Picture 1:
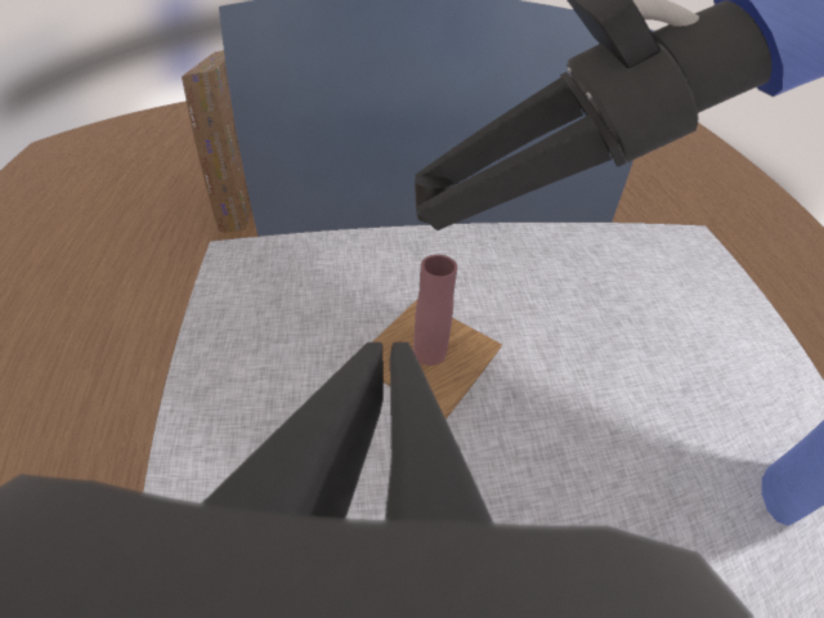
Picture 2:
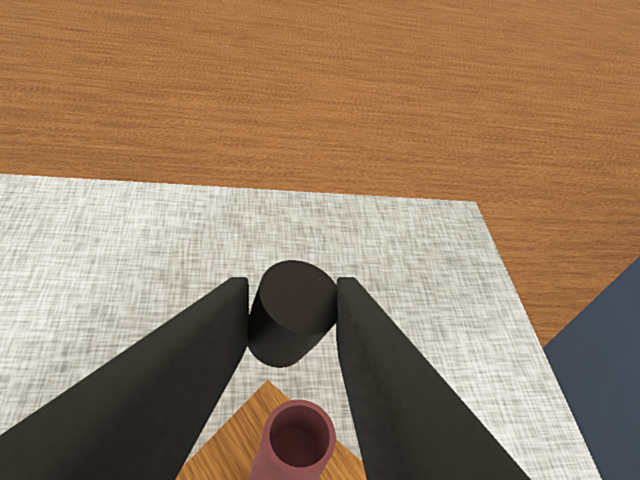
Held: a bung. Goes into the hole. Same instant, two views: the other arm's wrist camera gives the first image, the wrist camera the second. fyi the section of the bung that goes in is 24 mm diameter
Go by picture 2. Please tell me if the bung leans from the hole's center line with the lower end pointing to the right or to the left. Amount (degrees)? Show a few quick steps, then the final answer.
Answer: Lower end at [276, 338]
20 mm back along its center line: [295, 306]
If it were straight, that would be at [283, 304]
The difference has a component of 12.0 px to the right
At about 3.35 px/mm, that's 12.0 / 3.35 = 3.6 mm
Its rear end leans asin(3.6 / 20) = 10° that way, so its lower end points to the left
Answer: Left, 10 deg
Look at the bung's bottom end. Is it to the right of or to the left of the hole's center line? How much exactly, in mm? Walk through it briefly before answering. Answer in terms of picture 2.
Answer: Lower end at [276, 338], hole at [299, 435]
Gap along the axis ≈ 56.5 mm
Pushed straight in, it lands at [262, 406]
Its miss has a component of 43.6 px to the left
Scale that way ≈ 2.43 px/mm
Offset = 43.6 / 2.43 = 17.9 mm
Answer: Left, 17.9 mm
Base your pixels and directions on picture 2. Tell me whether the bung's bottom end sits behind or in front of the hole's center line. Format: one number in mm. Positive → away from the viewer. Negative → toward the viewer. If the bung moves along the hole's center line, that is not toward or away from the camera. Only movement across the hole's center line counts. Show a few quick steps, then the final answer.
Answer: Picture 2: lower end at [276, 338], hole at [299, 435]
Picture 1: lower end at [431, 217], hole at [439, 265]
Let g be the gap along the axis, d the offset away from picture 2's camera, and s the offset to the right in picture 2
s ≈ -17.9 mm
In picture 2 it looks 24.2 mm out along the axis: 0.35 g + 0.93 d + 0.11 s = 24.2
In picture 1 it looks 32.4 mm out along the axis: 0.77 g + 0.05 d + 0.64 s = 32.4
Solving: g = 56.5 mm, d = 6.9 mm
Answer: +6.9
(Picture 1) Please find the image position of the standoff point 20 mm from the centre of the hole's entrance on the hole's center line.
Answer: [441, 246]
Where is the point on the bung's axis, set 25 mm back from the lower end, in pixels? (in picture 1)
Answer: [433, 182]
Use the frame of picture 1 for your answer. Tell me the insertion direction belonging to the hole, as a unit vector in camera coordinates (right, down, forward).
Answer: [-0.04, 0.70, 0.72]
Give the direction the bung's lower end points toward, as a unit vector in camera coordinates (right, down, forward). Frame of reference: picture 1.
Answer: [-0.03, 0.82, 0.58]
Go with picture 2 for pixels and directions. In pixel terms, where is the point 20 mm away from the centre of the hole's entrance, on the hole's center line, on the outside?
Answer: [307, 416]
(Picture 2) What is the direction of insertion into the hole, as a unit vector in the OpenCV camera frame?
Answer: [-0.17, 0.66, 0.73]
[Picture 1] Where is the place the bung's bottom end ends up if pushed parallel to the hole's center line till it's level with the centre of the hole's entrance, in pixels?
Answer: [427, 279]
